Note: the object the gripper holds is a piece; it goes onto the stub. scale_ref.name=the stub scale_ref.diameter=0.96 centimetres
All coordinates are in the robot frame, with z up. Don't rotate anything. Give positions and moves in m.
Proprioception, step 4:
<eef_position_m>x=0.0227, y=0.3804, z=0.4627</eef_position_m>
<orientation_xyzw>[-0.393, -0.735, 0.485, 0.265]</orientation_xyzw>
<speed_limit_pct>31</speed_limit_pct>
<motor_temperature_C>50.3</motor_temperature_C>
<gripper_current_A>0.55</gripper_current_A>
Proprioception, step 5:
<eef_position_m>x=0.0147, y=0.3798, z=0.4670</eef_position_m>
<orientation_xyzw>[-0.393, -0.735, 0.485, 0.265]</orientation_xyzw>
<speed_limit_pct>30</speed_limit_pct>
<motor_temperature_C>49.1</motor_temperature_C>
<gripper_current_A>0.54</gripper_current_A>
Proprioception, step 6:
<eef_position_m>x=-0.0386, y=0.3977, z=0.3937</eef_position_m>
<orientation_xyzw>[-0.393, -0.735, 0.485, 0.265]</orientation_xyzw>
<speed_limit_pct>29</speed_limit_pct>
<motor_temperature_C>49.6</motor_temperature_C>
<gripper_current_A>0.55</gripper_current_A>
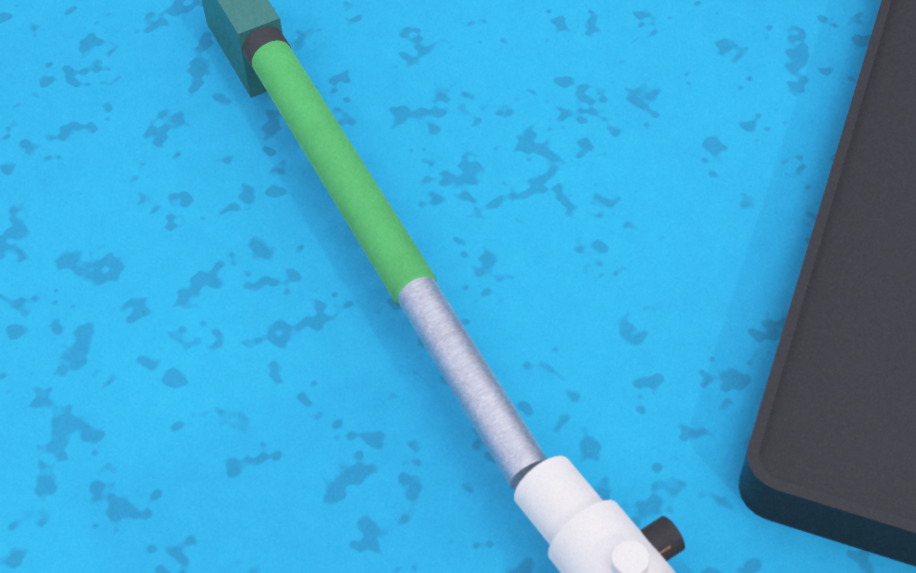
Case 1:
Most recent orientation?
[-0.393, -0.735, 0.485, 0.265]

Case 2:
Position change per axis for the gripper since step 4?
x=-0.0613, y=0.0173, z=-0.0690
